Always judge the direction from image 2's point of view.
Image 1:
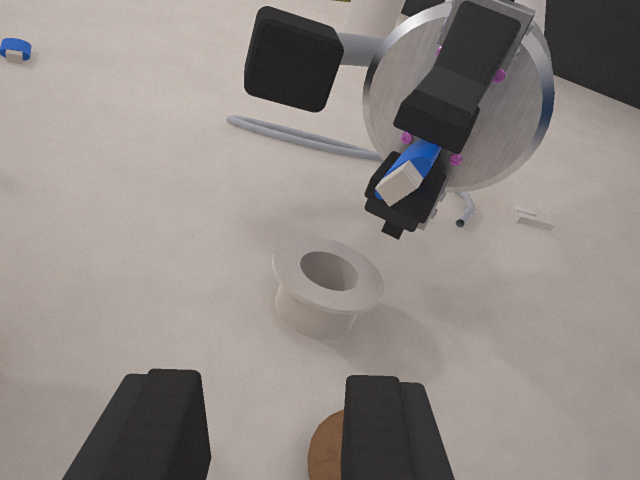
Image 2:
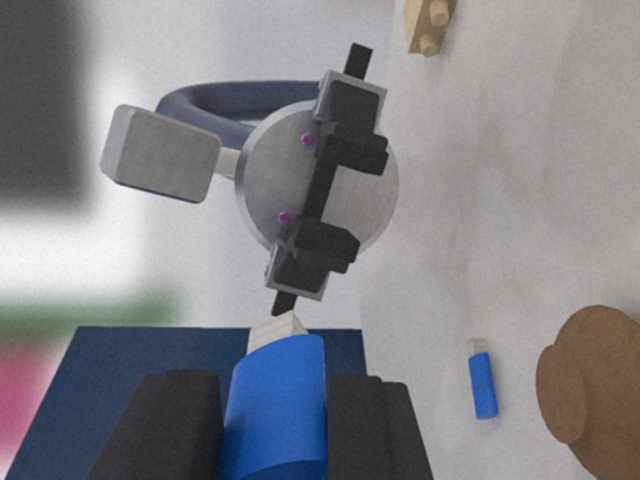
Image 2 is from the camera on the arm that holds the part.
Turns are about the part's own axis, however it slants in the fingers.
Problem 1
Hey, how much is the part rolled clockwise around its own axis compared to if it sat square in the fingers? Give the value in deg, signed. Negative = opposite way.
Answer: -29
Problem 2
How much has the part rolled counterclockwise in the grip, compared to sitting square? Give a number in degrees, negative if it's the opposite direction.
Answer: 29
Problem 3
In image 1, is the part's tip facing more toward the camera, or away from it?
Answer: toward
